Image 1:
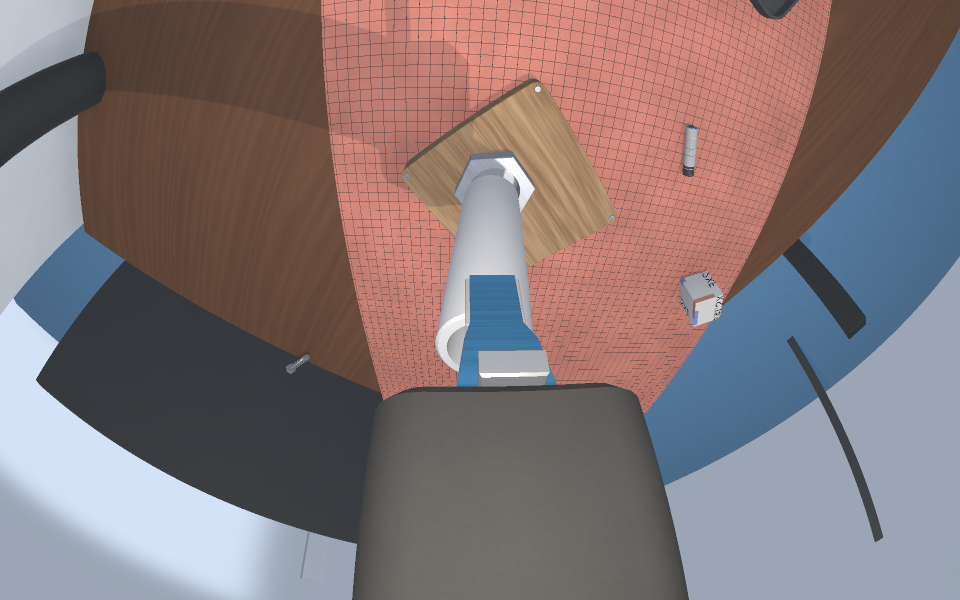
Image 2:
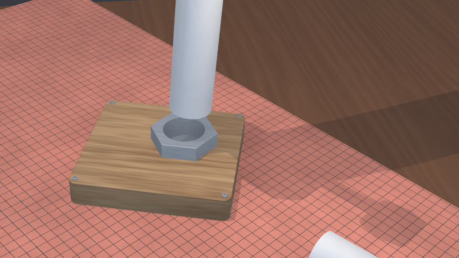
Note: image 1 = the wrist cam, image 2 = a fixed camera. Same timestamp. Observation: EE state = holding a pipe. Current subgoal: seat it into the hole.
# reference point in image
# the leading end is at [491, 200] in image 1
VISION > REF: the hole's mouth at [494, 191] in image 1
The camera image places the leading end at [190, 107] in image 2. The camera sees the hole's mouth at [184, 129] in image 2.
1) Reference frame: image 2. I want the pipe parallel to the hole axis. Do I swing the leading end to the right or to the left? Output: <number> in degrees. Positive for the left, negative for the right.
-3
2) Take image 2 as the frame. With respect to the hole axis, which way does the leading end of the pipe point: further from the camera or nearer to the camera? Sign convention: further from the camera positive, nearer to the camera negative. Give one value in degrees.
0
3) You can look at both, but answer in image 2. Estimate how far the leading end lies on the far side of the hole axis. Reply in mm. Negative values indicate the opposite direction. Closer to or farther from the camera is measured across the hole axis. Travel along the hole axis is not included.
-0.5
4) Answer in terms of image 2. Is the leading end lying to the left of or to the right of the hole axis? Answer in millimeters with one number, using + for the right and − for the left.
5.1
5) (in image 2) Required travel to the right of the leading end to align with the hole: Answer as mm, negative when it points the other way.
-5.1
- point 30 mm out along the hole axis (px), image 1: [496, 210]
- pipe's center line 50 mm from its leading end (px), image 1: [489, 238]
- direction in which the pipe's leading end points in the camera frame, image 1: [0.04, -0.64, 0.77]
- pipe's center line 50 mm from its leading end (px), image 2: [194, 55]
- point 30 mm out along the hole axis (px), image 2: [184, 100]
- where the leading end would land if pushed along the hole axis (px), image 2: [189, 129]
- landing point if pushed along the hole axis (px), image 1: [490, 186]
